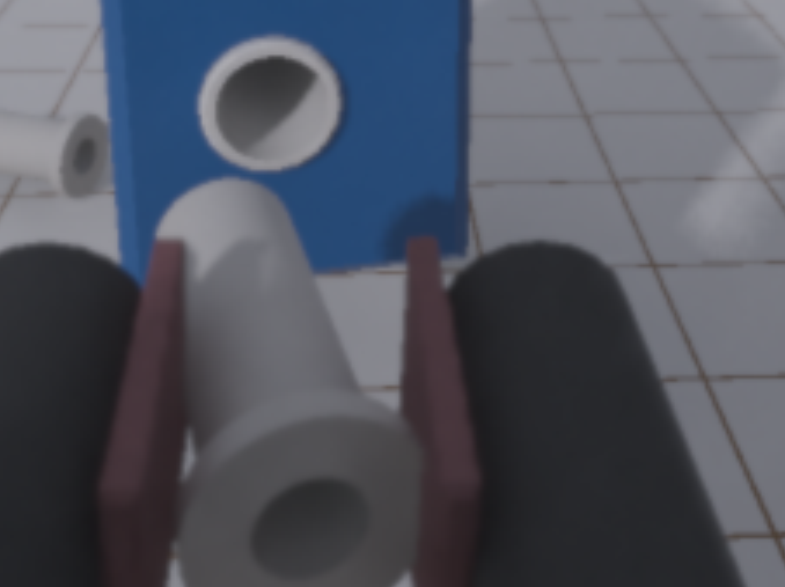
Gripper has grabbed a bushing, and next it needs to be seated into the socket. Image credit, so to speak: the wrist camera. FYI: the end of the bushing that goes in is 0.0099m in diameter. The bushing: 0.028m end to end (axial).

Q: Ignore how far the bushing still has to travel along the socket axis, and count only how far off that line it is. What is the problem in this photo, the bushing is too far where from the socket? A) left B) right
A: A
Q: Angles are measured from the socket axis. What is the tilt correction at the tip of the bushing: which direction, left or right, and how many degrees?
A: Right, 5°
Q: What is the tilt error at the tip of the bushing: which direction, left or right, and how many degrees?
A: Left, 5°
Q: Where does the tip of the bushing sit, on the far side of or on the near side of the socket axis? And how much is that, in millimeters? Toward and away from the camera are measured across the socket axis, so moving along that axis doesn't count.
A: 0 mm
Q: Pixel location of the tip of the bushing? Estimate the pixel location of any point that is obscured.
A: (224, 241)
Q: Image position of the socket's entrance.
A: (272, 108)
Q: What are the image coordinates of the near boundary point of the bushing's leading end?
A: (213, 181)
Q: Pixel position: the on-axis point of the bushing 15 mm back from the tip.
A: (263, 370)
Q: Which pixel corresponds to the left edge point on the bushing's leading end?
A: (156, 259)
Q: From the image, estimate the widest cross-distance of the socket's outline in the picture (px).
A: 115 px
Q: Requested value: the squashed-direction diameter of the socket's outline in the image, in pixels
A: 103 px
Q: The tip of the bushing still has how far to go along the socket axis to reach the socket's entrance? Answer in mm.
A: 19 mm
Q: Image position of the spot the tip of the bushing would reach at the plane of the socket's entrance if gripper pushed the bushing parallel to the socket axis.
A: (210, 124)
